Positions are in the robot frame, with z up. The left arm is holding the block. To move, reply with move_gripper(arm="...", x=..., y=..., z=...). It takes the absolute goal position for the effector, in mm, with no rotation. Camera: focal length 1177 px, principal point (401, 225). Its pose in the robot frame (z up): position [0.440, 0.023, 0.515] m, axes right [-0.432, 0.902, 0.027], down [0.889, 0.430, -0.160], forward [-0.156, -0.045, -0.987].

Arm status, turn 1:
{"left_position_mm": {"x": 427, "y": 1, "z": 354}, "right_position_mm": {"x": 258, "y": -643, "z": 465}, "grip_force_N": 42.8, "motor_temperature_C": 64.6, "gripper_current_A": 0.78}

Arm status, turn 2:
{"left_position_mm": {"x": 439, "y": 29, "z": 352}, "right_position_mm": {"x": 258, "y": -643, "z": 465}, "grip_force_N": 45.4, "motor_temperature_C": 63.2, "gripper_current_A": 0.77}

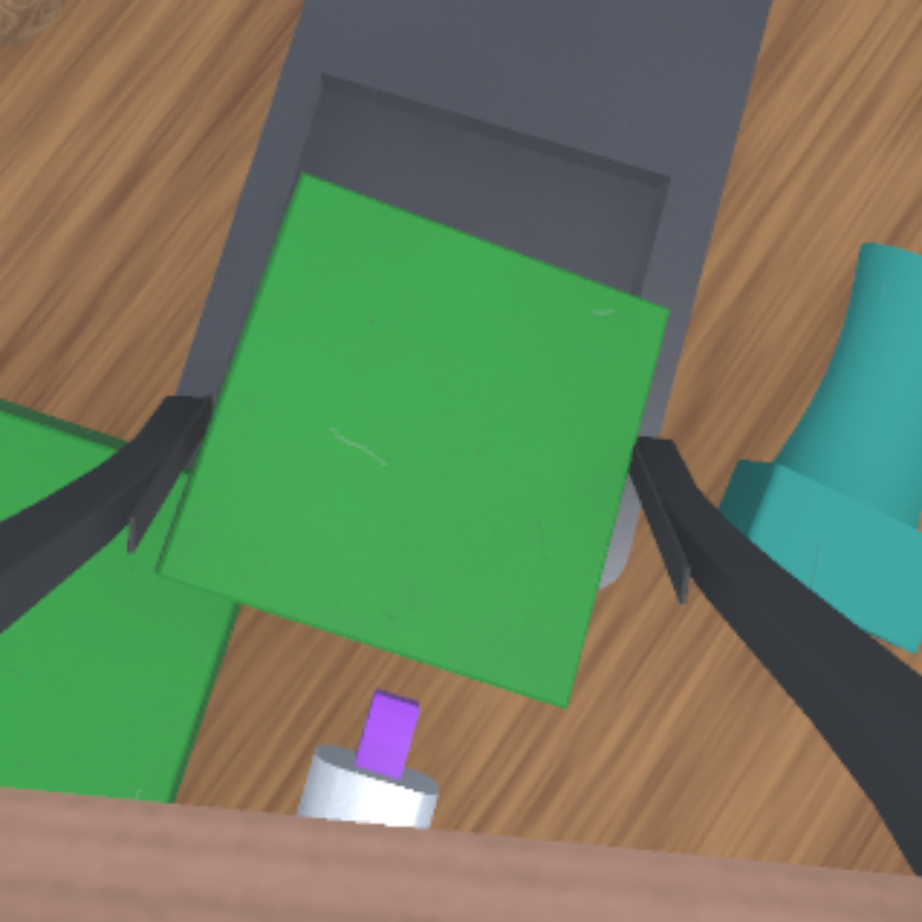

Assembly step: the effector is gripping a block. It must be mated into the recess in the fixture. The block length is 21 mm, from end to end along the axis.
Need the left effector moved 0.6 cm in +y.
move_gripper(arm="left", x=439, y=35, z=352)
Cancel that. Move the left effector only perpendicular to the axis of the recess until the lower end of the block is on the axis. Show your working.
Now at {"x": 439, "y": 29, "z": 352}
Move by {"x": -23, "y": -3, "z": 0}
x: 439 - 23 = 416
y: 29 - 3 = 26
z: 352 + 0 = 352
=> move_gripper(arm="left", x=416, y=26, z=352)
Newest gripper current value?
0.77 A
